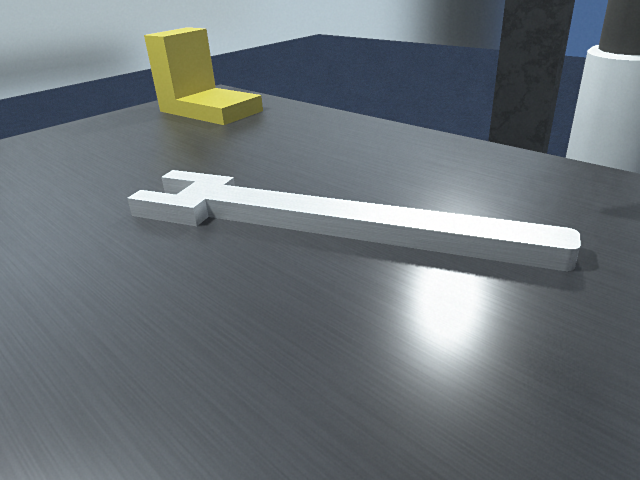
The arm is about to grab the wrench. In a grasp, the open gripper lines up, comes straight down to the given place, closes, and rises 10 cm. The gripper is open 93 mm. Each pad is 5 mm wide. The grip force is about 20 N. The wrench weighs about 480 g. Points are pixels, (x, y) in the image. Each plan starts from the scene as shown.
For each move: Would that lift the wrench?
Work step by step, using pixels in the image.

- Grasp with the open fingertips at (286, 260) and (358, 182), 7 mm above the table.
Way in: clear.
The fingers overlap it by 5 mm from their tips.
Width at the pads: 19 mm
Once gripped, the pads press on it head-on.
Weight: about 480 g
Center of mass: (313, 214), 9 mm horizontally from the middle of where it's gripped
The pads can hold that.
Answer: Yes.

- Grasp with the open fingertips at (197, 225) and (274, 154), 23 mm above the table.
Way in: clear.
Between the pads: nothing. They close 12 mm short of it.
Answer: No.

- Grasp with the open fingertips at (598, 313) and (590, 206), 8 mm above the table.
Way in: clear.
Between the pads: nothing. They close 4 mm to the side of it.
Answer: No.
